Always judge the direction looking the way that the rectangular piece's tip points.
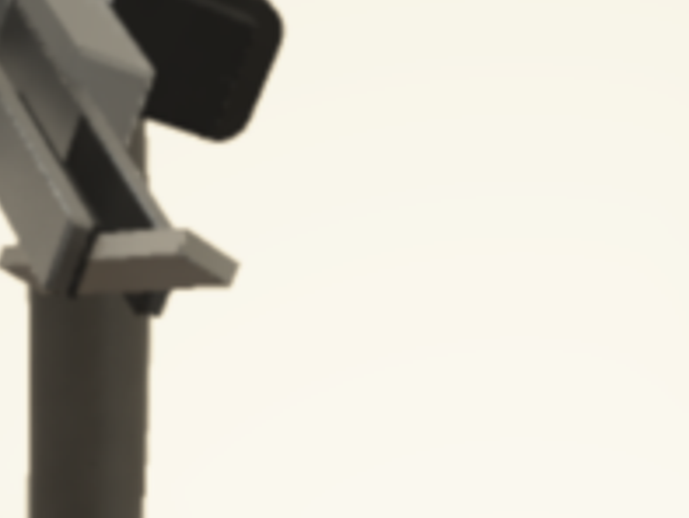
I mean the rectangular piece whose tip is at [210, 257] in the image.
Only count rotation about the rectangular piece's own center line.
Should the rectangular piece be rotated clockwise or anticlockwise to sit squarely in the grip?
Clockwise

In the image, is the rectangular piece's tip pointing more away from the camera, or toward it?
Toward
